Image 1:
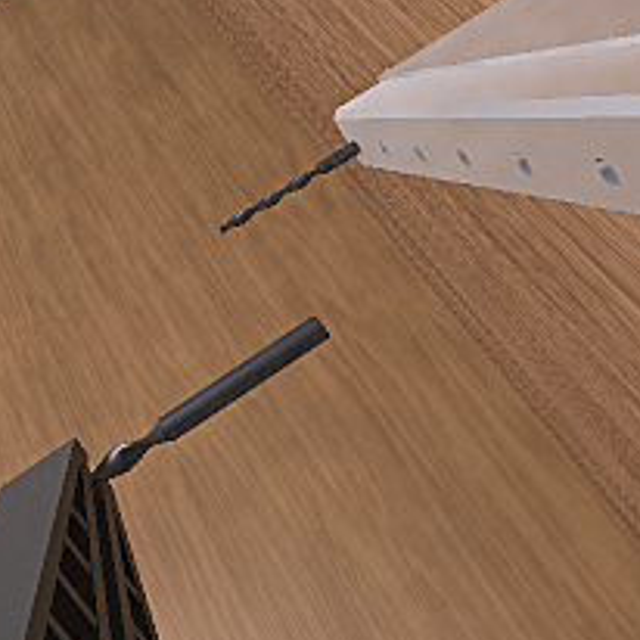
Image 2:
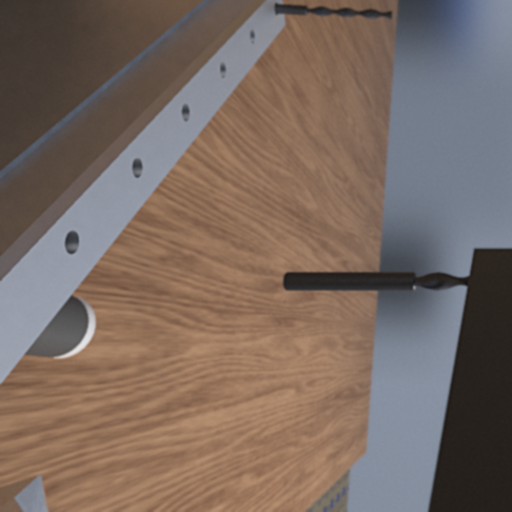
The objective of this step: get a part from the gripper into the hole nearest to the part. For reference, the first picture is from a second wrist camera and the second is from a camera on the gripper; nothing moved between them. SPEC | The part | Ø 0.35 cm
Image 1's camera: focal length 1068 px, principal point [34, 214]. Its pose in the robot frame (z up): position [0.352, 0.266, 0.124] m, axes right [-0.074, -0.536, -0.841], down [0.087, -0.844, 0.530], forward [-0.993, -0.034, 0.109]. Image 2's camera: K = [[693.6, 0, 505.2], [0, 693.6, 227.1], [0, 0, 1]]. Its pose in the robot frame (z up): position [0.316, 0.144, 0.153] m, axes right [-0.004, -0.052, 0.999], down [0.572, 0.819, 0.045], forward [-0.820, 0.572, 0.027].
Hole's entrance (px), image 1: [607, 173]
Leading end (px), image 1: [322, 325]
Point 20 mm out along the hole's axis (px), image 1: [469, 255]
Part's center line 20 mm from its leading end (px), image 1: [193, 411]
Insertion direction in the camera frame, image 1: [0.84, -0.53, -0.11]
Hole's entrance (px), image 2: [72, 242]
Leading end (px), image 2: [285, 281]
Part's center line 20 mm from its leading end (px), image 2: [390, 281]
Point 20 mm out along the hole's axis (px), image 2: [178, 246]
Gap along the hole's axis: 41 mm
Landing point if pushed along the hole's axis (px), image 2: [63, 271]
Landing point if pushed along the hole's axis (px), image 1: [612, 153]
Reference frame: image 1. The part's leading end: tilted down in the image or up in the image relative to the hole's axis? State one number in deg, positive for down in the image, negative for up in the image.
-2.8
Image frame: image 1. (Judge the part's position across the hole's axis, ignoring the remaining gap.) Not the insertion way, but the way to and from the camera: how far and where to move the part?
6 mm farther from the camera
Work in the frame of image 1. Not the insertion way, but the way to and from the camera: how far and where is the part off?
6 mm too close to the camera
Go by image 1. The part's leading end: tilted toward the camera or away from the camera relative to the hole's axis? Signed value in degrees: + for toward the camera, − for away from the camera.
1.0
